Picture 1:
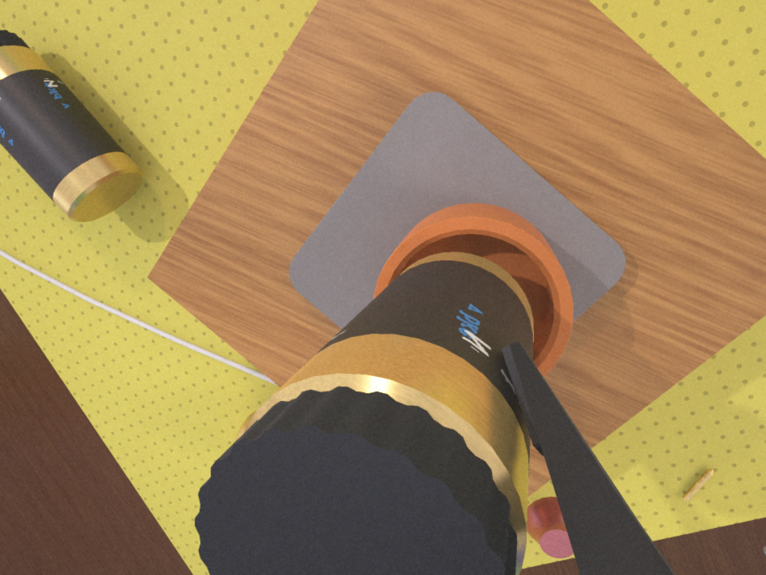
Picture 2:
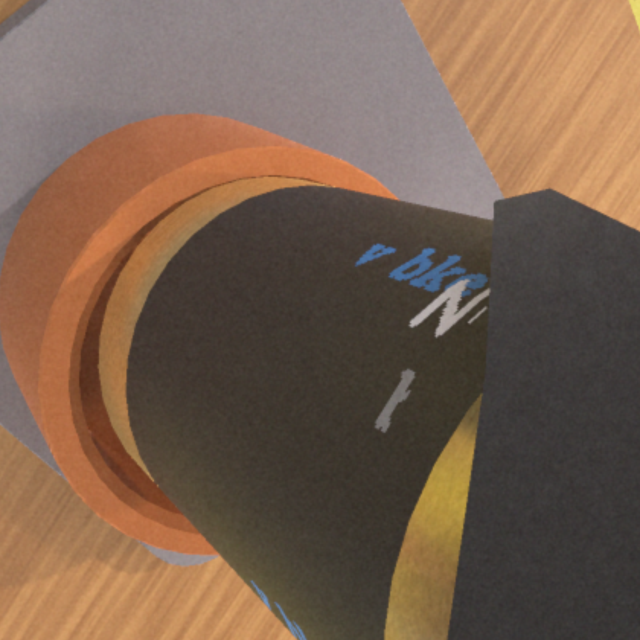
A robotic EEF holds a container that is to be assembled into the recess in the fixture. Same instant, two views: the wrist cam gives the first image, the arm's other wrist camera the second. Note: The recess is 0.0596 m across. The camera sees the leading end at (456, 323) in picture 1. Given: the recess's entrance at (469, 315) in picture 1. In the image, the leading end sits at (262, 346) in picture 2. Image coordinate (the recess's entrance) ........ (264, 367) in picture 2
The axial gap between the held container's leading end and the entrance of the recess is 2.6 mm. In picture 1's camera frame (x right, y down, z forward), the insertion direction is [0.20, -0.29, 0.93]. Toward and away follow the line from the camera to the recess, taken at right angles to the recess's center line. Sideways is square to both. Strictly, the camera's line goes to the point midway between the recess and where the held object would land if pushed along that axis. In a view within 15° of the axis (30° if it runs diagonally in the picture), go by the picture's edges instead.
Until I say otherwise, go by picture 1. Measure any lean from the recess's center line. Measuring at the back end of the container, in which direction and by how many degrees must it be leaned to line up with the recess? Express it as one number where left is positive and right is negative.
-6°
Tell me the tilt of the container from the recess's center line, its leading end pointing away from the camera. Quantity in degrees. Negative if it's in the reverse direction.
0
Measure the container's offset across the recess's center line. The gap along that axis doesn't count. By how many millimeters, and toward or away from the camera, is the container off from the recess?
2.9 mm away from the camera.
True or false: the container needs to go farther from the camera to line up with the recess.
False
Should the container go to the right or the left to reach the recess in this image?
The right
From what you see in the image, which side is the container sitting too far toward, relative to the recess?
The left
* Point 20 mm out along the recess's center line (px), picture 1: (466, 336)
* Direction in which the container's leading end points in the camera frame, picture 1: [0.30, -0.27, 0.91]
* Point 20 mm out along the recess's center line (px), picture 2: (316, 415)
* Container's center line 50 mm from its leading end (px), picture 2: (443, 450)
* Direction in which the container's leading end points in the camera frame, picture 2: [-0.52, -0.29, 0.81]
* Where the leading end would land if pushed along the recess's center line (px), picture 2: (256, 341)
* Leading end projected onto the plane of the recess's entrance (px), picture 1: (456, 321)
